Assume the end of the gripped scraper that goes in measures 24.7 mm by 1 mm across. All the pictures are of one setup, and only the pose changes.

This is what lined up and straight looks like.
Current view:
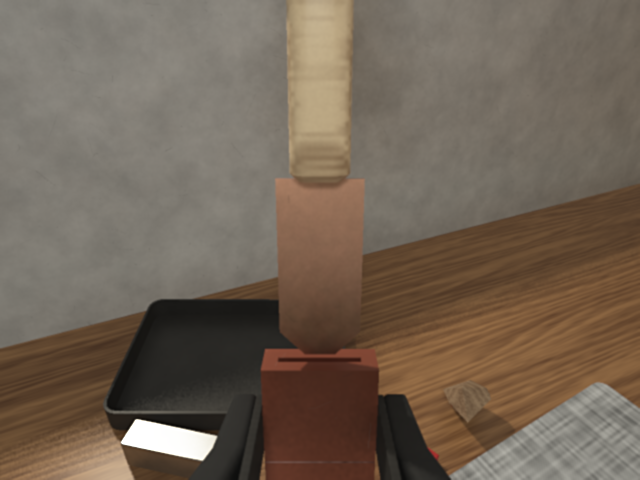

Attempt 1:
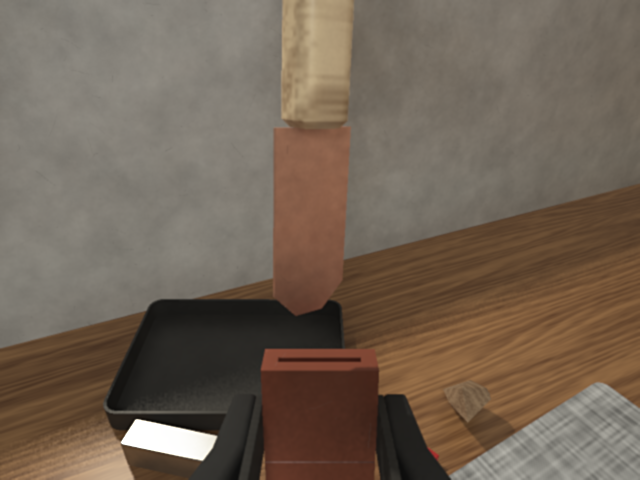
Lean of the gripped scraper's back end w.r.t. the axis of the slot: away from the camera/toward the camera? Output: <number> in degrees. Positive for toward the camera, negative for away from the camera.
0

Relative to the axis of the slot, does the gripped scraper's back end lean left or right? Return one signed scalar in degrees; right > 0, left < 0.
2

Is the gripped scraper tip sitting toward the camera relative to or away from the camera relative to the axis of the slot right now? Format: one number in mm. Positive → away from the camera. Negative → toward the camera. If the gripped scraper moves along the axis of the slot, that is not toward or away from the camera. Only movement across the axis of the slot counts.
1

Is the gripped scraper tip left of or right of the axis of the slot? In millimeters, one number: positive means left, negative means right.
4

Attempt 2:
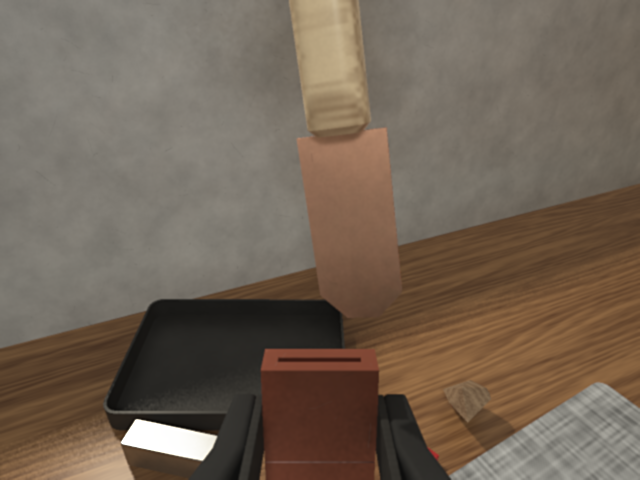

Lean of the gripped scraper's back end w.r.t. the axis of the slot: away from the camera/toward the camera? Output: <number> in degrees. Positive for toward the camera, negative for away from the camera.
0

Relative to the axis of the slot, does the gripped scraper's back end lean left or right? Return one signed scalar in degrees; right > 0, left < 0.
-8

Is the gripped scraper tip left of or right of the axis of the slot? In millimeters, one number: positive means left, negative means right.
-13

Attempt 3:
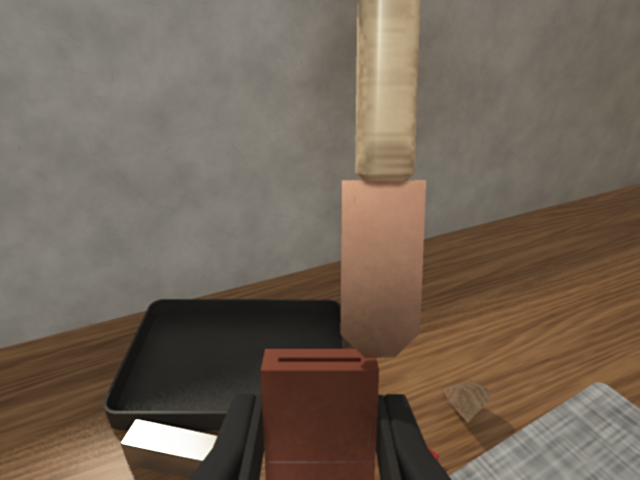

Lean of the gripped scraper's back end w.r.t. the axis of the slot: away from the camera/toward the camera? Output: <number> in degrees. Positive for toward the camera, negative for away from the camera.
-8

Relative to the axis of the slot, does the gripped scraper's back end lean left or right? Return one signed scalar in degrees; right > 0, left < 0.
-1

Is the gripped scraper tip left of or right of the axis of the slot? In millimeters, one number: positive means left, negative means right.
-19

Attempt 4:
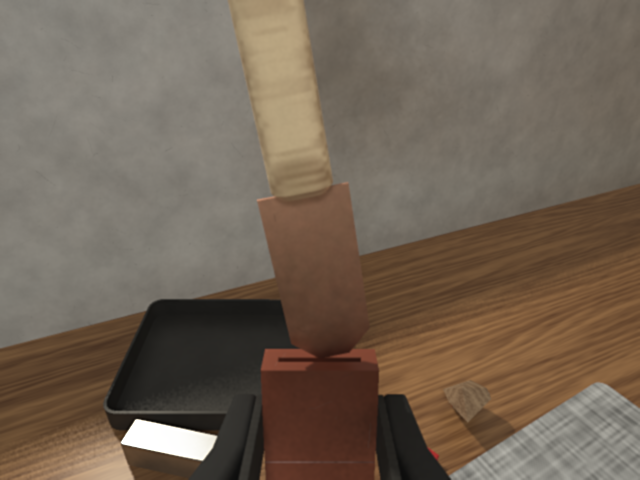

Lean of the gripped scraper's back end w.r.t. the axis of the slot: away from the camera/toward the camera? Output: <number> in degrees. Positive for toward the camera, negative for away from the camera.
7

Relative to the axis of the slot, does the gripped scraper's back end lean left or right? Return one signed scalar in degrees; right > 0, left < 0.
-9

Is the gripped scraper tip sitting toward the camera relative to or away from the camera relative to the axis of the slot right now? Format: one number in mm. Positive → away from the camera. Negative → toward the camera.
1

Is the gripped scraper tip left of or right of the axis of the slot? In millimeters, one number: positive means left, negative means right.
-5

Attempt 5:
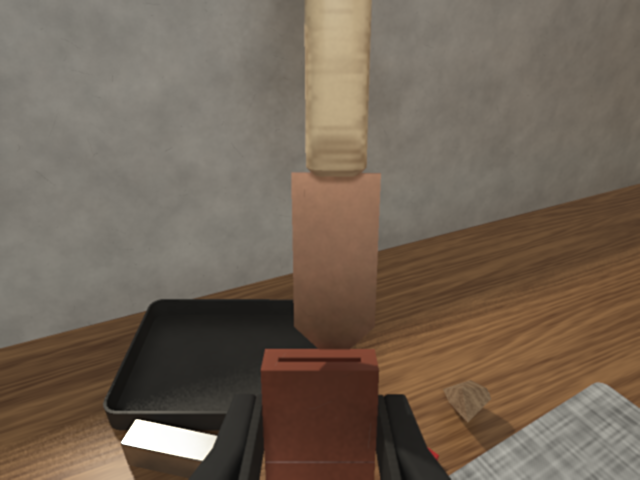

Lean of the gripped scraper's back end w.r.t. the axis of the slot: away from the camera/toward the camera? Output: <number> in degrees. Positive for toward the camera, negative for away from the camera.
0

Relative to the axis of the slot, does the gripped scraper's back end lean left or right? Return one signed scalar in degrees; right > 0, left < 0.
0

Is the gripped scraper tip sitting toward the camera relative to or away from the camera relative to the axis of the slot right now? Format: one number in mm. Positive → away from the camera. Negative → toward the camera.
0

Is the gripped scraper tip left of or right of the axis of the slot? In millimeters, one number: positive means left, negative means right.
-4

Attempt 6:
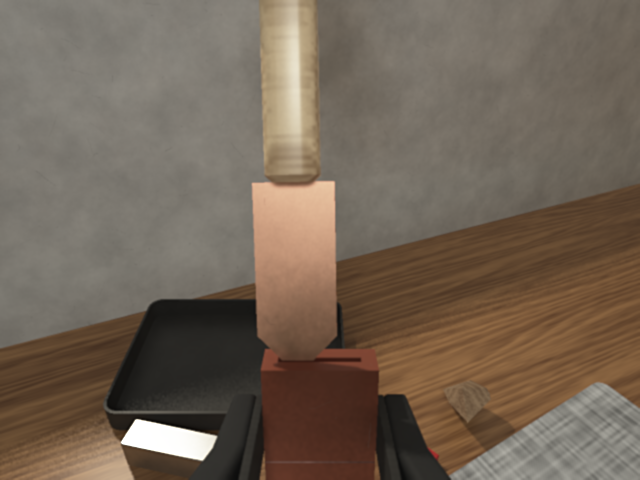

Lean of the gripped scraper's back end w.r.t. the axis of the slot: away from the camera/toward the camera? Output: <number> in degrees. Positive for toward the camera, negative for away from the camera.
-12

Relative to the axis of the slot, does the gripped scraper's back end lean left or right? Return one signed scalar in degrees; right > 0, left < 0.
-1

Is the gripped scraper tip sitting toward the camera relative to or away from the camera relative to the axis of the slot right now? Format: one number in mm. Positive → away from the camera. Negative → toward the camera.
-1

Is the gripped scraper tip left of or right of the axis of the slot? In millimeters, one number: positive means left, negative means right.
7

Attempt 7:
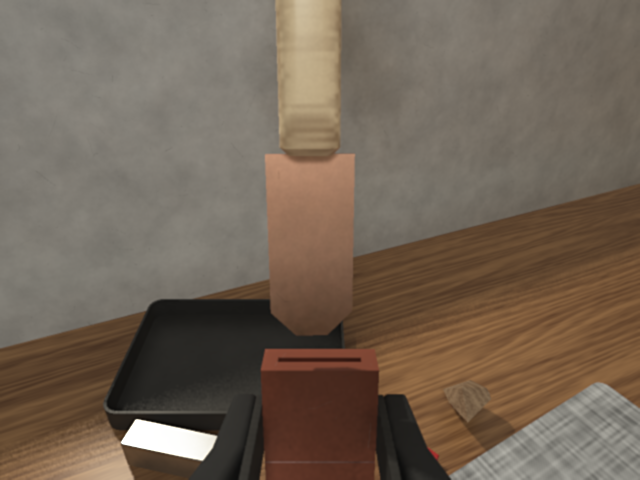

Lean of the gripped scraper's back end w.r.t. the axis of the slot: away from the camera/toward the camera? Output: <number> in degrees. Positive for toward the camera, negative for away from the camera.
-2

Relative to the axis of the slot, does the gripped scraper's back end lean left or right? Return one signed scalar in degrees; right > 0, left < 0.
0

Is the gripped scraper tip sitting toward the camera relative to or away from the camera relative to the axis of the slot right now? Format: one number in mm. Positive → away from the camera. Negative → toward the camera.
0

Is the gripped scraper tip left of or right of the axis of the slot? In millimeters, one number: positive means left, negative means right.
3
